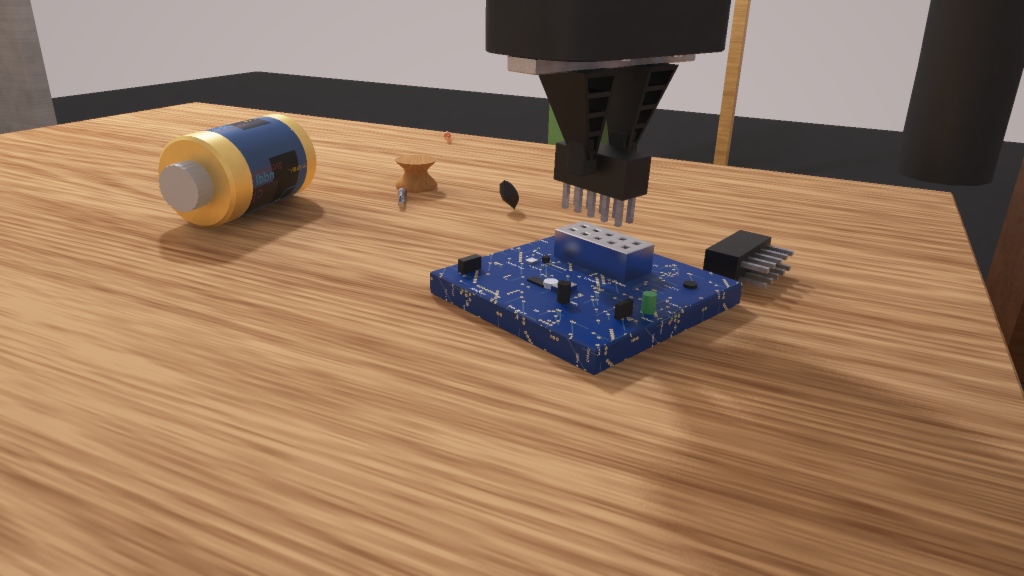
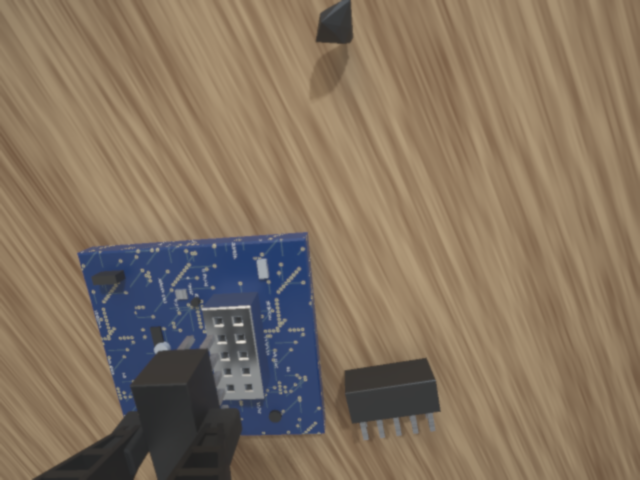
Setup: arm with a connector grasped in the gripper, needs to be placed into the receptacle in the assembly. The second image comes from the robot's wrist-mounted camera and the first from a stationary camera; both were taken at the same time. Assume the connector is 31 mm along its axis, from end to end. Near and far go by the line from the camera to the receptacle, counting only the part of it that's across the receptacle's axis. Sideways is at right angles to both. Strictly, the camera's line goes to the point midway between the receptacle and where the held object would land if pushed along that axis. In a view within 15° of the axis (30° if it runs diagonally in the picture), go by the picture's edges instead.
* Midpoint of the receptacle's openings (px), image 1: (603, 236)
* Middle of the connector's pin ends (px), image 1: (596, 215)
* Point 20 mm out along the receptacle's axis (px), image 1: (606, 194)
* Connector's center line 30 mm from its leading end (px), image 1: (602, 150)
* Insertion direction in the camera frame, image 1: [-0.02, 0.92, 0.39]
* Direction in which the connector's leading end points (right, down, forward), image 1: [-0.04, 0.91, 0.41]
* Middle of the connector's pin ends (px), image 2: (208, 374)
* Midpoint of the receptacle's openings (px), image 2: (233, 355)
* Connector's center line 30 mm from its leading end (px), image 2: (173, 439)
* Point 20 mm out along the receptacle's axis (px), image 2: (217, 388)
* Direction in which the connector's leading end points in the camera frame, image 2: [0.05, -0.29, 0.96]
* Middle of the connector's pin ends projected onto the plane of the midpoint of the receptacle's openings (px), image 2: (218, 356)
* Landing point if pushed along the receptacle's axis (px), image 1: (594, 238)
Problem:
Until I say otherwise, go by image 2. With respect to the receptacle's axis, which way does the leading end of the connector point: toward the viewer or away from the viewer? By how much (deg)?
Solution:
Toward, 1°
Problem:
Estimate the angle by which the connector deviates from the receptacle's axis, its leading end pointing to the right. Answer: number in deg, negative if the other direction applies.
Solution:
-1
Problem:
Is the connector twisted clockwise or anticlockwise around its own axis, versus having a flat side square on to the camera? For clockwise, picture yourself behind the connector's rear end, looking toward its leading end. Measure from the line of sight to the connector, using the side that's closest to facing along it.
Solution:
Anticlockwise
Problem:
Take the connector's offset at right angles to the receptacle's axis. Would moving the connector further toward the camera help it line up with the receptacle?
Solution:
Yes
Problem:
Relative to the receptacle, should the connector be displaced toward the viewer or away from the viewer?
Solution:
Toward the viewer
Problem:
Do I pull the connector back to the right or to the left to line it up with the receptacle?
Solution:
right
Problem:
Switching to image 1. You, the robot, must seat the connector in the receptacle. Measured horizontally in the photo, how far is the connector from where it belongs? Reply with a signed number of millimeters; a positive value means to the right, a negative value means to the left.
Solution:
-4.0 mm
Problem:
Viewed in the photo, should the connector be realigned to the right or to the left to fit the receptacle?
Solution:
Right
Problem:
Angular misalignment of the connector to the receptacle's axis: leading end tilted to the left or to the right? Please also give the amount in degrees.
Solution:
Left, 1°
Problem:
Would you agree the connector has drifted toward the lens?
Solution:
Yes
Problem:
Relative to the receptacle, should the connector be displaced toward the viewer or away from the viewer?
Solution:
Away from the viewer
